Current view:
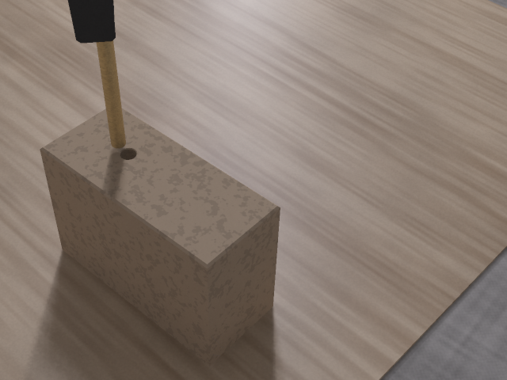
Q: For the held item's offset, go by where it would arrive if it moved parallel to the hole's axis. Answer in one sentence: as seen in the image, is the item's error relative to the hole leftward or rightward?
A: Its error is leftward.
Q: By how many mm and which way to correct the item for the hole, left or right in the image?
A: 2.5 mm right
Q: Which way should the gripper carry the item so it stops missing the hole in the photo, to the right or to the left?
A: It should carry it to the right.
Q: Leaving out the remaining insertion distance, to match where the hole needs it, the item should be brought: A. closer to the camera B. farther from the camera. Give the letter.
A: A
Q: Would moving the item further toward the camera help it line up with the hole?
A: Yes
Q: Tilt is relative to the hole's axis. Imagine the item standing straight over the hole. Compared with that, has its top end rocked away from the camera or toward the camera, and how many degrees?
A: Toward the camera, 6 degrees.
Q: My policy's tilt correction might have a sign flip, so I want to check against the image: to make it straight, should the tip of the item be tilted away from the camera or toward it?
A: The tip should be tilted toward the camera.
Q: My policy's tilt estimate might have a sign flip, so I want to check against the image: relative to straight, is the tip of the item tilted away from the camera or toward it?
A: The tip is tilted away from the camera.
